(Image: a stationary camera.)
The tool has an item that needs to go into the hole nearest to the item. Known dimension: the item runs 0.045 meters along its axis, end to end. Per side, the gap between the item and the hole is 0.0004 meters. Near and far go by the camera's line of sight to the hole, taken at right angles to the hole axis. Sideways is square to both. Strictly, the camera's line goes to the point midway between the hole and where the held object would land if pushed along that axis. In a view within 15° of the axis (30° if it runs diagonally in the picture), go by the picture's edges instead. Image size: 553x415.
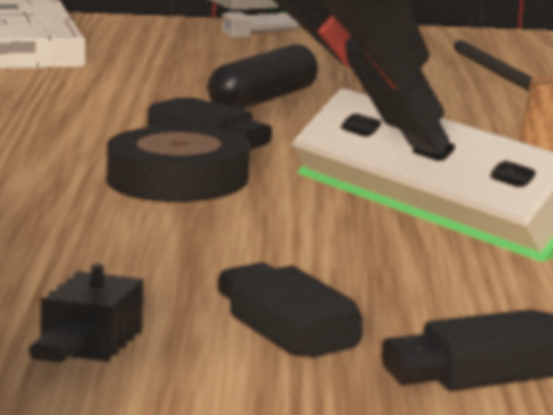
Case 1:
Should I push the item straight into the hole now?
Yes. It's lined up and straight, so slide it straight in.

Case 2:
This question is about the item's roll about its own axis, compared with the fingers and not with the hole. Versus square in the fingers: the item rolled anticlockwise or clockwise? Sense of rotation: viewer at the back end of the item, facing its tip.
anticlockwise
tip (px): (429, 142)
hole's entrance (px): (433, 148)
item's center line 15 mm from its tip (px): (410, 109)
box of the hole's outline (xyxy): [411, 135, 455, 162]
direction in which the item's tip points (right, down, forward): [0.34, 0.74, 0.59]
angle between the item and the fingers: 7 deg
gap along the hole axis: 3.3 mm
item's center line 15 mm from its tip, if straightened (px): (410, 109)
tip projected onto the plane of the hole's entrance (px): (433, 149)
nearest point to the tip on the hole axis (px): (429, 141)
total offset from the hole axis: 0.2 mm
